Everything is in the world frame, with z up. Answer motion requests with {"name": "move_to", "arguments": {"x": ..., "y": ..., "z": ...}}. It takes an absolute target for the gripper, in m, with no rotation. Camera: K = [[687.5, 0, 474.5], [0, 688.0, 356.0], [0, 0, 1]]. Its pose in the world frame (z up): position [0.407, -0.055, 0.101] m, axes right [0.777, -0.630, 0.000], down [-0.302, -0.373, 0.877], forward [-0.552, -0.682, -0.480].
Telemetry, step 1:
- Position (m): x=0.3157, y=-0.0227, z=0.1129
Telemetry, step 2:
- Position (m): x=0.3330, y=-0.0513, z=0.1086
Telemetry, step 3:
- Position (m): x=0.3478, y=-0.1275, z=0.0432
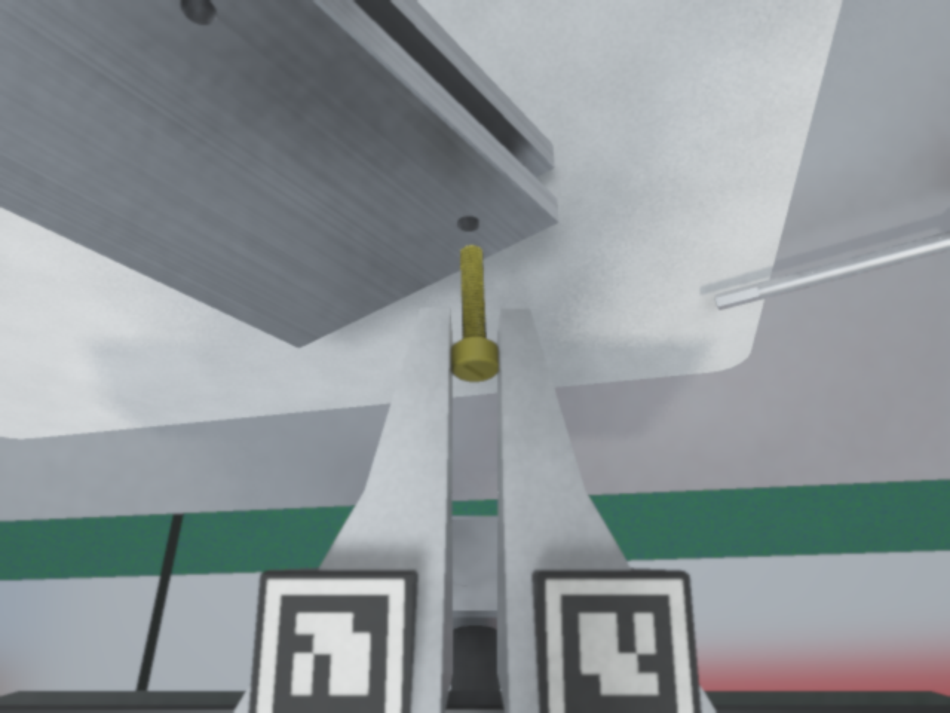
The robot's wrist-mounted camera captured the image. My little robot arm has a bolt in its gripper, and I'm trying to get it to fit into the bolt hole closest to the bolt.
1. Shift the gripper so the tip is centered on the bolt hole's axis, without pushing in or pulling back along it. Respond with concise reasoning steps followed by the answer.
Now at x=0.3478, y=-0.1275, z=0.0432
Move by x=-0.0026, y=-0.0024, z=0.0000
x: 0.3478 - 0.0026 = 0.3452
y: -0.1275 - 0.0024 = -0.1299
z: 0.0432 + 0.0000 = 0.0432
=> {"name": "move_to", "arguments": {"x": 0.3452, "y": -0.1299, "z": 0.0432}}

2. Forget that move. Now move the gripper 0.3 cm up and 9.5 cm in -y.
{"name": "move_to", "arguments": {"x": 0.3478, "y": -0.2225, "z": 0.0462}}

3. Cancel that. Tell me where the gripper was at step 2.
x=0.3330, y=-0.0513, z=0.1086
